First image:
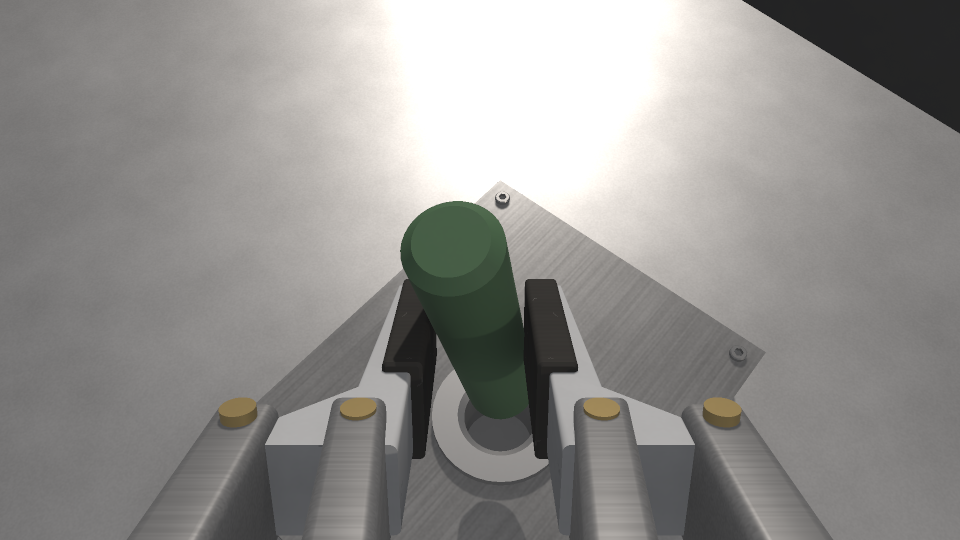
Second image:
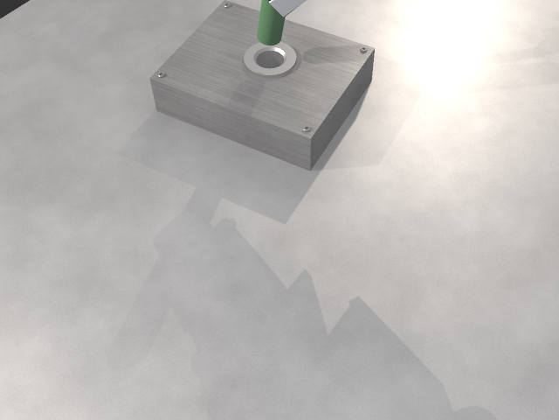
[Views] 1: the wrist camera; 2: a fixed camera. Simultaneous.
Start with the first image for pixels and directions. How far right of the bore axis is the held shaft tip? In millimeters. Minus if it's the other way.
0

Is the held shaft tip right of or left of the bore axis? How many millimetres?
0 mm

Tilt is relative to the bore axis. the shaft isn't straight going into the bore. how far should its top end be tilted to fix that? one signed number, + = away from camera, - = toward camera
+8°

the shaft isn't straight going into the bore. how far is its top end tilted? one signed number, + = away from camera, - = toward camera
-8°

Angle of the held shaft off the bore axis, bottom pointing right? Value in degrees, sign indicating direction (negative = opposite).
7

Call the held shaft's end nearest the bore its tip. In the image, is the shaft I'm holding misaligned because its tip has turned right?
Yes

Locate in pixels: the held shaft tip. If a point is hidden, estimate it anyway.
(501, 388)

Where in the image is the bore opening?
(500, 414)

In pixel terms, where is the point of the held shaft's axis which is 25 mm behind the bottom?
(489, 353)

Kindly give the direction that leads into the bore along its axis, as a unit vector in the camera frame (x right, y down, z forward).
[0.00, 0.55, 0.84]

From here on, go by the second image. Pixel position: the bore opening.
(270, 57)

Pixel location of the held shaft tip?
(268, 39)

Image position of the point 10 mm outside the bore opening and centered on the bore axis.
(269, 45)

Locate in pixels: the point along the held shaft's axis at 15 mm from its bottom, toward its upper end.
(271, 21)

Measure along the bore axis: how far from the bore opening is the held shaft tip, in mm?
15 mm

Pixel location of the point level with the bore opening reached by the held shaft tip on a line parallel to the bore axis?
(269, 57)

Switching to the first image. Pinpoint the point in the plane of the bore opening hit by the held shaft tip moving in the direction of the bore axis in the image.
(500, 413)

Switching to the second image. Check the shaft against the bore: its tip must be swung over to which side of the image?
Right

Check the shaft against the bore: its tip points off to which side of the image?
Left
